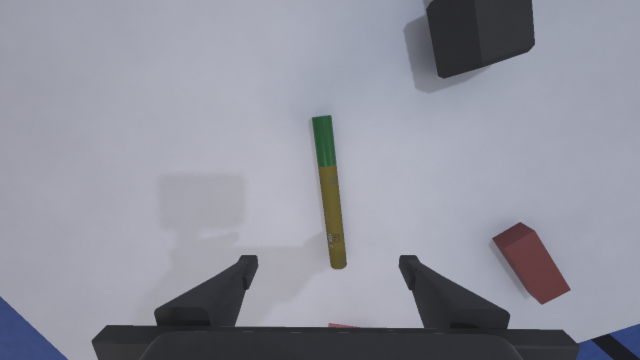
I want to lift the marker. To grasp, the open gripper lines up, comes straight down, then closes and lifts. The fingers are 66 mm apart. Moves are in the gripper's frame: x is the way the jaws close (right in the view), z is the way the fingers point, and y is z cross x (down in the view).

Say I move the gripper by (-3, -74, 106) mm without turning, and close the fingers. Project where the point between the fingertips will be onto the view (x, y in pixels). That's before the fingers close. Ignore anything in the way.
(323, 100)

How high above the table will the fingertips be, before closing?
6 mm

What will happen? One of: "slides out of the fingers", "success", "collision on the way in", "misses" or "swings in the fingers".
misses

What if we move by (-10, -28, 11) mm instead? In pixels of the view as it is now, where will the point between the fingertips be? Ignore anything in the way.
(307, 196)

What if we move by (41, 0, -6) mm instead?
(420, 269)

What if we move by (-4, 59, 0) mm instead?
(321, 354)

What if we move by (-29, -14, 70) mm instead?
(288, 185)

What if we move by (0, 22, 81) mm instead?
(327, 224)

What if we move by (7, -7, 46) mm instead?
(337, 208)

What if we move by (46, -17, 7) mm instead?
(425, 221)
